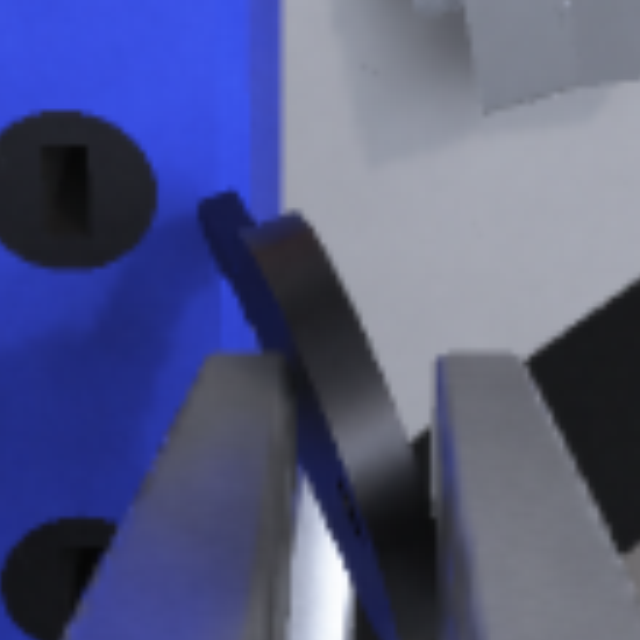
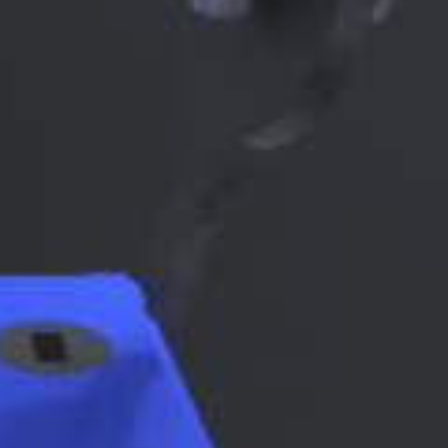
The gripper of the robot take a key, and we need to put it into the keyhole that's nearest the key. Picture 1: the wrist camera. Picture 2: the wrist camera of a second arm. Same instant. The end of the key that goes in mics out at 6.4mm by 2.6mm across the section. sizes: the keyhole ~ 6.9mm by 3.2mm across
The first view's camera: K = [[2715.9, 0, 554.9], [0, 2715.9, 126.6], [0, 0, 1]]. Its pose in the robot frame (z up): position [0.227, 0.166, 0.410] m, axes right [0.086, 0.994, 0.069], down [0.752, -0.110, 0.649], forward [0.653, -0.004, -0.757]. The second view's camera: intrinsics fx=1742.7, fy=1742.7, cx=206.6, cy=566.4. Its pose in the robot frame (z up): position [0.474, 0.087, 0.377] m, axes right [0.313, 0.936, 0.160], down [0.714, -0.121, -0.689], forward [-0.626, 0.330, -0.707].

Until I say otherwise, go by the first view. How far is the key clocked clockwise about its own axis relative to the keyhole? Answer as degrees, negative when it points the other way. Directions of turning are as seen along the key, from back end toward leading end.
-15
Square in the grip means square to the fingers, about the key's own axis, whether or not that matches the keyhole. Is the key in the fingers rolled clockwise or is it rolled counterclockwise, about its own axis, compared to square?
Counterclockwise
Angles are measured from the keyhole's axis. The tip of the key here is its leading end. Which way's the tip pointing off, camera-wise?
Away from the camera.
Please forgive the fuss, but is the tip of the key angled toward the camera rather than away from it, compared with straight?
No
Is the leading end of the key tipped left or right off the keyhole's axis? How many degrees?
16° left
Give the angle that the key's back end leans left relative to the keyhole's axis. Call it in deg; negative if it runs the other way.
-16
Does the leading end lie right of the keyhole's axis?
Yes
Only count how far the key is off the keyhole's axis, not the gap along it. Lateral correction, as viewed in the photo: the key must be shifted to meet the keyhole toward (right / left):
Left
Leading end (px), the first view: [218, 218]
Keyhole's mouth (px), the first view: [66, 191]
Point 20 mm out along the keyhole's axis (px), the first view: [28, 339]
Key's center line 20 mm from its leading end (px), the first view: [292, 346]
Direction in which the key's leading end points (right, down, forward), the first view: [-0.33, -0.36, 0.87]
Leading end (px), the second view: [159, 318]
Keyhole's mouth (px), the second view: [49, 347]
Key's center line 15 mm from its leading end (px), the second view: [211, 171]
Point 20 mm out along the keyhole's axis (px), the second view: [56, 145]
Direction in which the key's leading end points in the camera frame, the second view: [-0.34, 0.86, 0.38]
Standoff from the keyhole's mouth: 3.0 mm
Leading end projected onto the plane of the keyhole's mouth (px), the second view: [157, 346]
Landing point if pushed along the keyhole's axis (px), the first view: [221, 197]
